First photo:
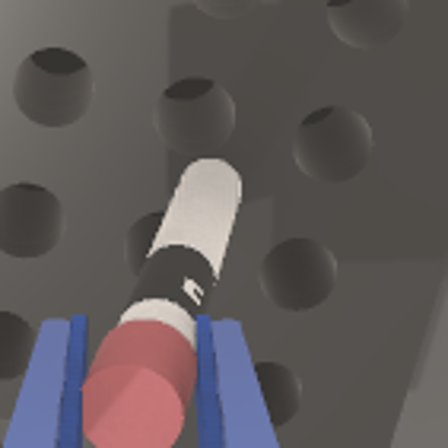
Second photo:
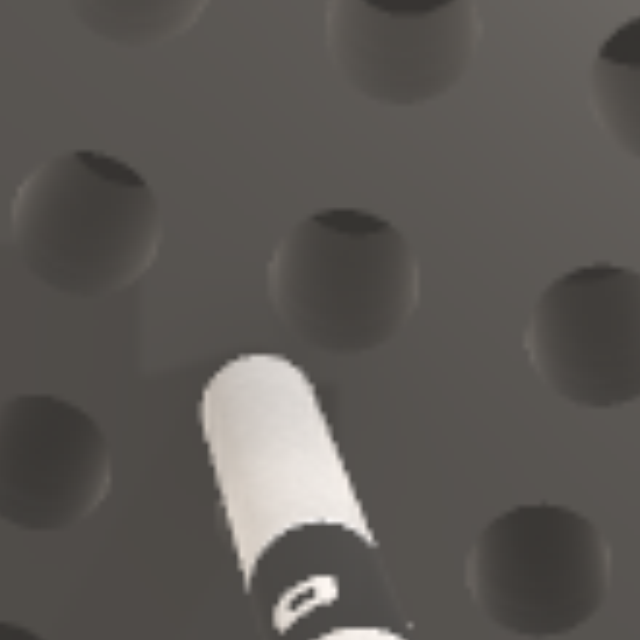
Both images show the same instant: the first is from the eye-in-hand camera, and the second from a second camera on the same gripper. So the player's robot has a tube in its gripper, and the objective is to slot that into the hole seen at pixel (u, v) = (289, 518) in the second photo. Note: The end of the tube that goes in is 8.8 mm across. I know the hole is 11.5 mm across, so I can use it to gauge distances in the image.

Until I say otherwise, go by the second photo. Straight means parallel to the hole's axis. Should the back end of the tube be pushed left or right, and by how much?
Left, 10°
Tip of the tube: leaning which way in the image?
Left
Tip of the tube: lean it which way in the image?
Right
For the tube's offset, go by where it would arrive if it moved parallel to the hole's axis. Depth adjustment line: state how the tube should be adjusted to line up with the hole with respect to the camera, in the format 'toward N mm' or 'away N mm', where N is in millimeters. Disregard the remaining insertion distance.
away 9 mm
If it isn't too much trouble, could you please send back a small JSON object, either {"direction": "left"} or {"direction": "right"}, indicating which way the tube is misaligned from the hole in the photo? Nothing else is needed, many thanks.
{"direction": "left"}
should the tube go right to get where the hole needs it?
yes
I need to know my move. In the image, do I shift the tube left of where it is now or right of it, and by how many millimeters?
Right of it, 4 mm
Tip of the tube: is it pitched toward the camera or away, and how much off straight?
Away, 3°
